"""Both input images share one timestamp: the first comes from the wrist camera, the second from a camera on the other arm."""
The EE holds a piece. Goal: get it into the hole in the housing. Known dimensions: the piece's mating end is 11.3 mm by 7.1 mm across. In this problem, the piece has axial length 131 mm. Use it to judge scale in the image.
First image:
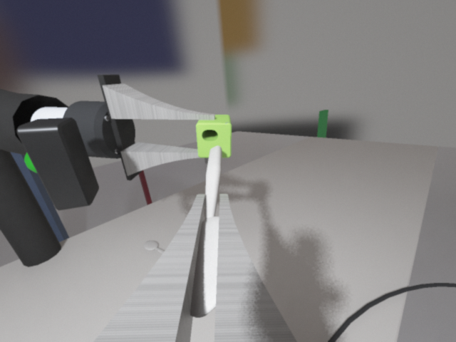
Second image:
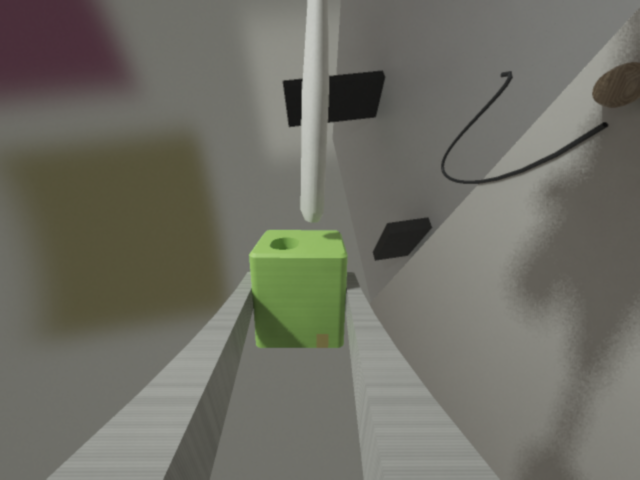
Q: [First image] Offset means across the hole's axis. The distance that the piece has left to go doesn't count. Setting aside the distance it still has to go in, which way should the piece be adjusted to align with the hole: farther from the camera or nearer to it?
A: Nearer
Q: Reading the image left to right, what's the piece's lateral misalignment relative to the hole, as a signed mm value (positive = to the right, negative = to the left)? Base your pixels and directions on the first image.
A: +7.3 mm
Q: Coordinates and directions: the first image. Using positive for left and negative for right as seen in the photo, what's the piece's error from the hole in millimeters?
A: -7.3 mm
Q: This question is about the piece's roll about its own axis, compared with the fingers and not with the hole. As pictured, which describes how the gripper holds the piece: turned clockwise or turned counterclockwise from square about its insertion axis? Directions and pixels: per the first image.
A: It's held turned counterclockwise from square.
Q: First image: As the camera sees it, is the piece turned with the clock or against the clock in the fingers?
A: against
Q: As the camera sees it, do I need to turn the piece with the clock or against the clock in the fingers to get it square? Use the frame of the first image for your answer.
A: with
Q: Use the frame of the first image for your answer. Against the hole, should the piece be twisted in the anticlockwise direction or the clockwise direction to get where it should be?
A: clockwise
